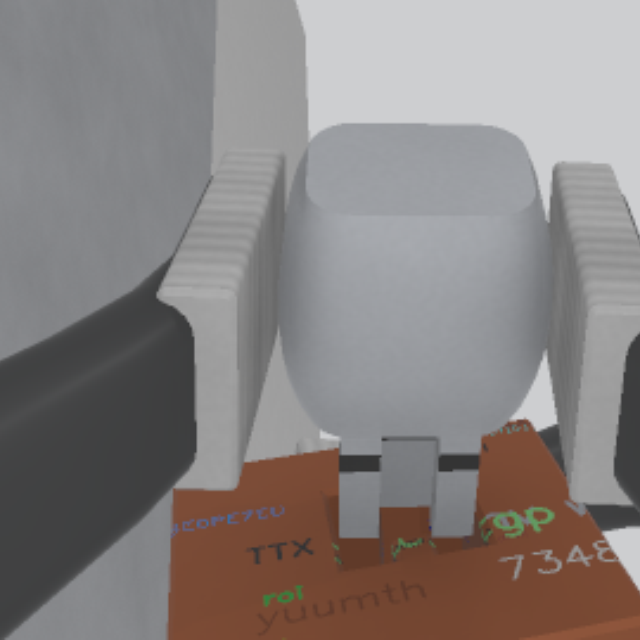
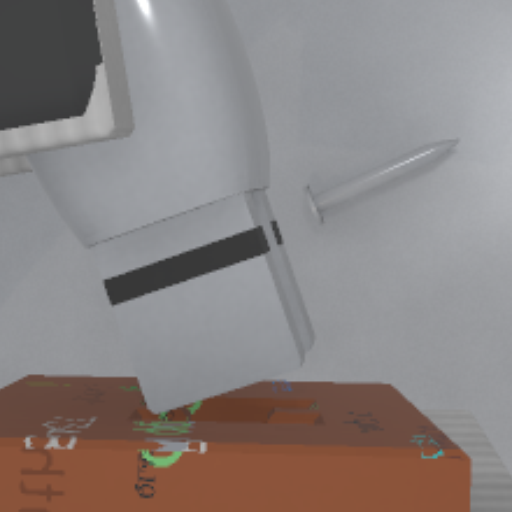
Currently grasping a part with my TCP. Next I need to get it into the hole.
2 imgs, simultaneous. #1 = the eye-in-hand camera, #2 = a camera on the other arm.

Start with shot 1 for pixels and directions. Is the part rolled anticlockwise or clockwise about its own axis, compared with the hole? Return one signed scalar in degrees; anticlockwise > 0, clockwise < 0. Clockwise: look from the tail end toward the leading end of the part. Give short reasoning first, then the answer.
Across its leading end, its midline runs from (343, 487) to (463, 485)
Matched to the hole, that would run from (343, 494) to (462, 478)
So it's rolled about 9° clockwise
=> -9
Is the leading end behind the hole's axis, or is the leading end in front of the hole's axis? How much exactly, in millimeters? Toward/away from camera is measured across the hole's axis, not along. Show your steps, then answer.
Shot 1: leading end at (403, 486), hole at (404, 515)
Shot 2: leading end at (238, 377), hole at (228, 408)
Let g be the gap along the axis, d the offset away from shot 1's camera, and s the offset to the right in shot 1
s ≈ 0.1 mm
In shot 1 it looks 3.0 mm out along the axis: 0.86 g + 0.51 d = 3.0
In shot 2 it looks 0.9 mm across the axis (right is positive): 0.99 d - 0.17 s = 0.9
Solving: g = 2.9 mm, d = 0.9 mm
=> Behind, 0.9 mm
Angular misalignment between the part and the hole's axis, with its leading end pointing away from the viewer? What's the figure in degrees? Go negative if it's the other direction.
20
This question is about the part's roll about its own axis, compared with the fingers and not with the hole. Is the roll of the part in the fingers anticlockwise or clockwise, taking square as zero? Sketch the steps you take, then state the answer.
Across its leading end, its midline runs from (343, 487) to (463, 485)
Square in the fingers, that would run from (343, 484) to (463, 489)
So it's rolled about 4° anticlockwise
=> Anticlockwise
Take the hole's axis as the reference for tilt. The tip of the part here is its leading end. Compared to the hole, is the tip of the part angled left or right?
Left.
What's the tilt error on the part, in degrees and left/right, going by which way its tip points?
5° left
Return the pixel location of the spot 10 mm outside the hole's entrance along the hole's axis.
(399, 430)
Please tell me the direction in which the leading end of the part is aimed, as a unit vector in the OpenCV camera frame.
[-0.06, 0.88, 0.48]
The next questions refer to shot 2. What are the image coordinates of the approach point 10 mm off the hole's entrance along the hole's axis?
(230, 299)
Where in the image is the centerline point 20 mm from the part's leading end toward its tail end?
(166, 170)
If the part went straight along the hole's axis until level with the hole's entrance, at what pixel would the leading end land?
(238, 409)
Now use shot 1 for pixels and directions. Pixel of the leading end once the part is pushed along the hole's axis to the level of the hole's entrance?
(405, 511)
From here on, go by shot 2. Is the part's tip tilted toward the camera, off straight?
No.
